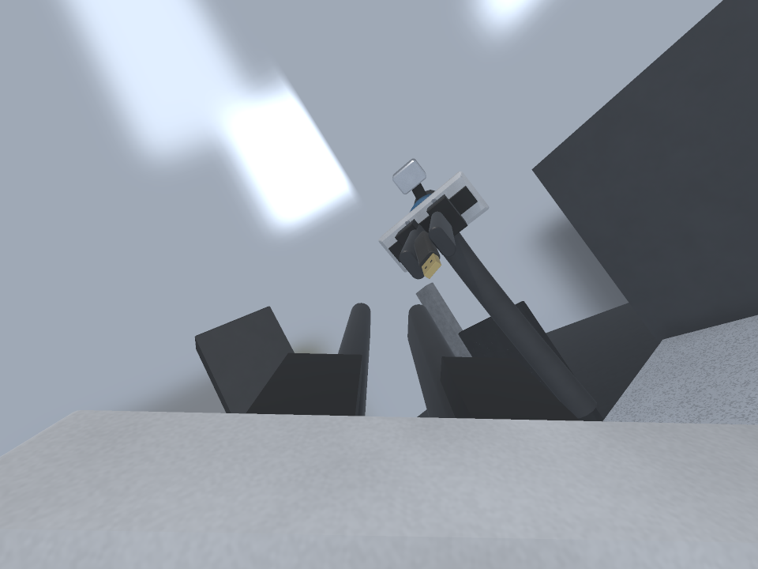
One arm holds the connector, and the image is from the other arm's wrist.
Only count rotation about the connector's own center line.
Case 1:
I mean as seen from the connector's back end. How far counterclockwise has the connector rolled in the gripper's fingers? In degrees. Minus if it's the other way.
-14.1
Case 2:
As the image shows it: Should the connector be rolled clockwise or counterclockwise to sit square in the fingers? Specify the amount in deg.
clockwise, 14.1°
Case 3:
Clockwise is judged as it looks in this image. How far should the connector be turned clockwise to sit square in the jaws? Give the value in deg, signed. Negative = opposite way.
14.1
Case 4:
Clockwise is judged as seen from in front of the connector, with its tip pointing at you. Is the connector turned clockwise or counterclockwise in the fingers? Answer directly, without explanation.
counterclockwise
